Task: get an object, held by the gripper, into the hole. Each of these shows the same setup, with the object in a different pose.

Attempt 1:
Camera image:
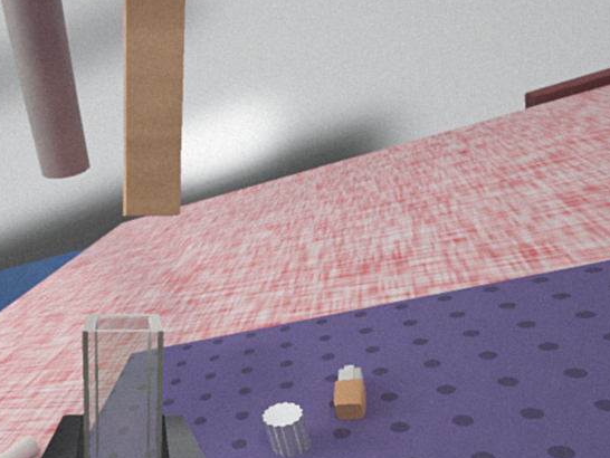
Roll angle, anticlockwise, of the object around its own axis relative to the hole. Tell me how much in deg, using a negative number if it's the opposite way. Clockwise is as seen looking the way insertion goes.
3
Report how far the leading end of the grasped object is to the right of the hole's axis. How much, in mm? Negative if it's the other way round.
5
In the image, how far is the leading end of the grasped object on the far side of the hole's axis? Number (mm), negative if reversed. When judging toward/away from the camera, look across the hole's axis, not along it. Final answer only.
0
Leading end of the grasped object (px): (150, 215)
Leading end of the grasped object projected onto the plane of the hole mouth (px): (149, 322)

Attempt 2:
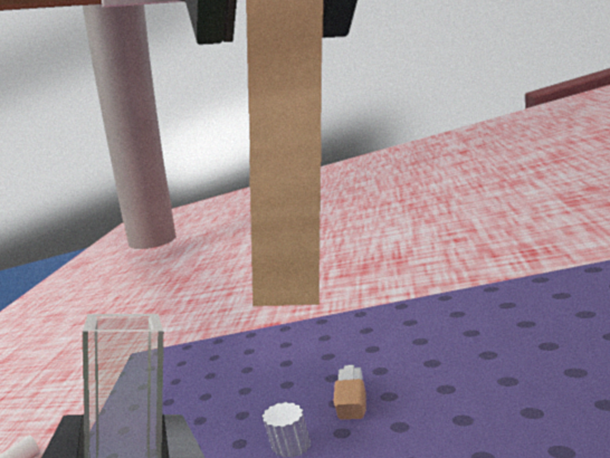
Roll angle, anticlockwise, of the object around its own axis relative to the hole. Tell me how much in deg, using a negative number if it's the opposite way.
-15
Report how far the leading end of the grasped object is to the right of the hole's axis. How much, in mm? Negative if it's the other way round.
30
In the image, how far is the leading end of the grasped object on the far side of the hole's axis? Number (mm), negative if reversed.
-12
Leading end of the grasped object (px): (283, 299)
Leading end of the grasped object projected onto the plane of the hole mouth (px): (280, 344)

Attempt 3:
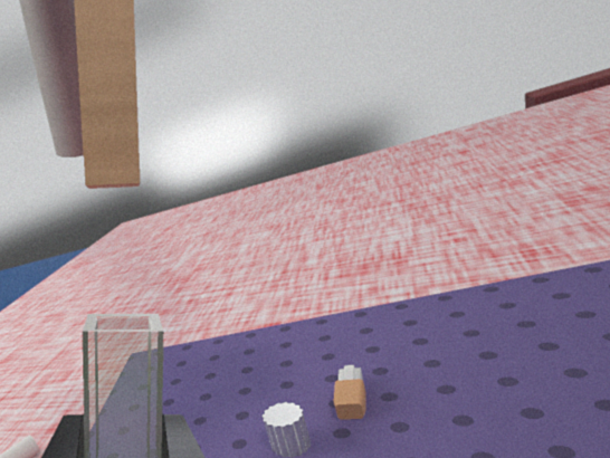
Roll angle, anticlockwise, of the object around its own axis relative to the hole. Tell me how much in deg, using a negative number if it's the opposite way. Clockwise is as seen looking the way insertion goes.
0
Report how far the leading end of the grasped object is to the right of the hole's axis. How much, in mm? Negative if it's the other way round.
-2
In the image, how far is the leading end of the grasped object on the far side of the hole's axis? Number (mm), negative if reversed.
0
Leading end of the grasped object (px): (113, 186)
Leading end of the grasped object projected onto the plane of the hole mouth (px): (113, 322)

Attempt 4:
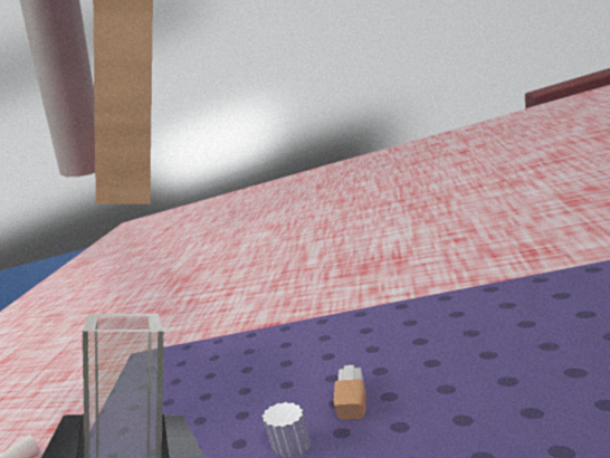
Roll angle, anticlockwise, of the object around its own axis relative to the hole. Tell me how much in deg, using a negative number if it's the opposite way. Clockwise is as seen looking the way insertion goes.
0
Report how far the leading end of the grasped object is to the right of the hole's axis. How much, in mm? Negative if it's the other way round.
0
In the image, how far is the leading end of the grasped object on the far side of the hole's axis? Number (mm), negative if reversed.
0
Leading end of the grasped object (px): (122, 203)
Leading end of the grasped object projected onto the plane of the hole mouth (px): (122, 322)

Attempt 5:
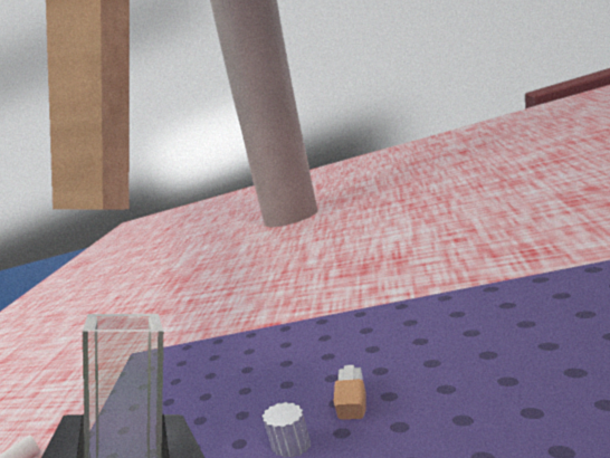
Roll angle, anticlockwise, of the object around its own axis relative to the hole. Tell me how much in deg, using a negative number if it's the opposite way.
-27
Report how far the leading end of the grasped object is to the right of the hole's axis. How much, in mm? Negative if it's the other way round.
-6
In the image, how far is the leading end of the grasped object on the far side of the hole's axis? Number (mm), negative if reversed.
-7
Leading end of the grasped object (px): (91, 209)
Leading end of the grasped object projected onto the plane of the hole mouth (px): (93, 331)

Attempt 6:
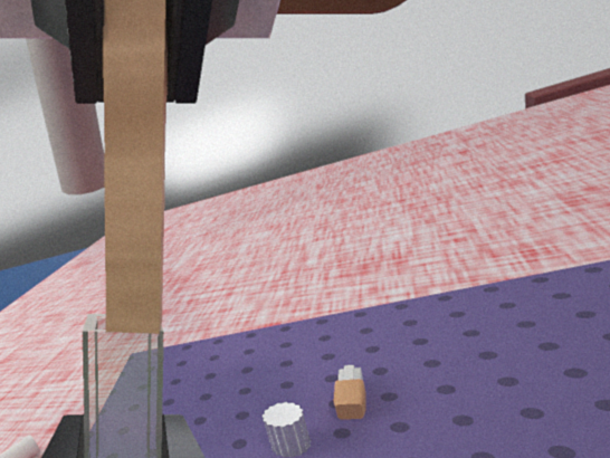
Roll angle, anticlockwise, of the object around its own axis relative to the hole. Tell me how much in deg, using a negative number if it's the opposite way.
-8
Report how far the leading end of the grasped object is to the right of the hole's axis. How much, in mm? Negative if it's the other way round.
3
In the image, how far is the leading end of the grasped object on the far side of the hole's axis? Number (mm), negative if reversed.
-4
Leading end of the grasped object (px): (135, 326)
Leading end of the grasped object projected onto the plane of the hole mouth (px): (135, 327)

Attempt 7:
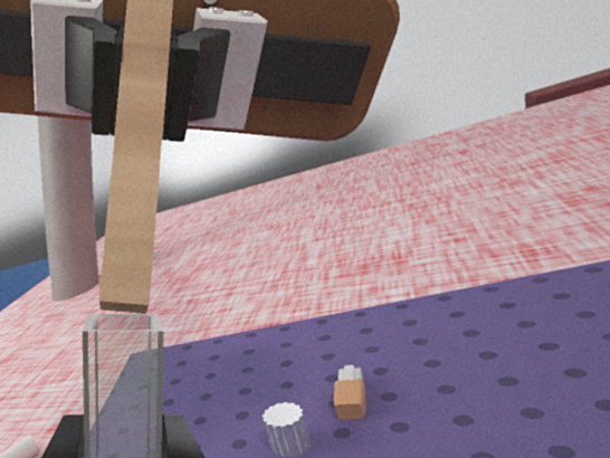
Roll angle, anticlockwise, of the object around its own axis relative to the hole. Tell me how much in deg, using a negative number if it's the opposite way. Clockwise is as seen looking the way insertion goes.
0
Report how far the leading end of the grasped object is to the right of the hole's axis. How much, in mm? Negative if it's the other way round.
0
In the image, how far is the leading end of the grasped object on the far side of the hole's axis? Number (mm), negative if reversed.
3
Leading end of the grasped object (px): (123, 307)
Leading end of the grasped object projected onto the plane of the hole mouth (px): (123, 319)
